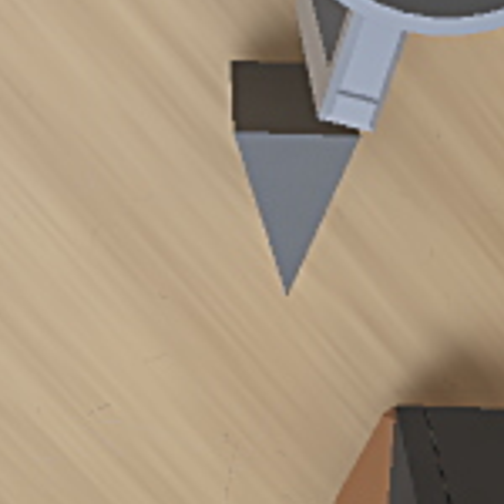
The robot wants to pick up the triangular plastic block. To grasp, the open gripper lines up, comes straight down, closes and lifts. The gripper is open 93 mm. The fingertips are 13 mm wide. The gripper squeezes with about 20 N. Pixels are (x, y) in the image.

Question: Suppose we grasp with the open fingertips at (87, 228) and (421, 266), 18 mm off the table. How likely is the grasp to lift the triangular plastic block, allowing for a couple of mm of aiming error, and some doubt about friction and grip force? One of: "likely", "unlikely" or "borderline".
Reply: likely
